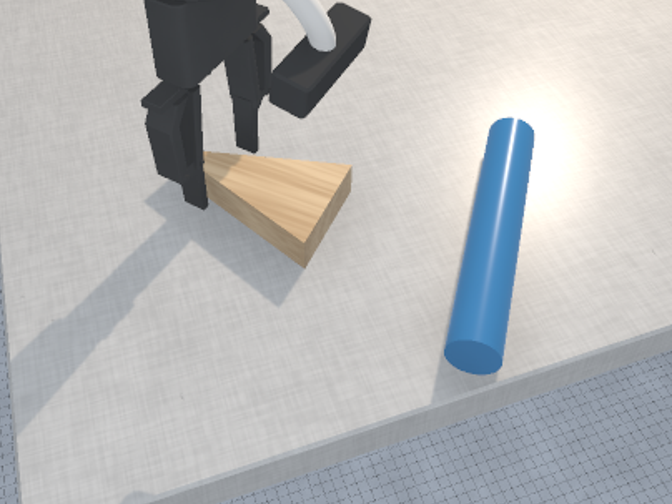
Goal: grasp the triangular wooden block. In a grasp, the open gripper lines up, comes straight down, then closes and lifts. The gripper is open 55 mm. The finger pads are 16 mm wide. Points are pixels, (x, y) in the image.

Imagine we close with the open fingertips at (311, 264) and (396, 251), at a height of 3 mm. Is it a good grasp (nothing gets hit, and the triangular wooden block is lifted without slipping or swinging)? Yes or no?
No
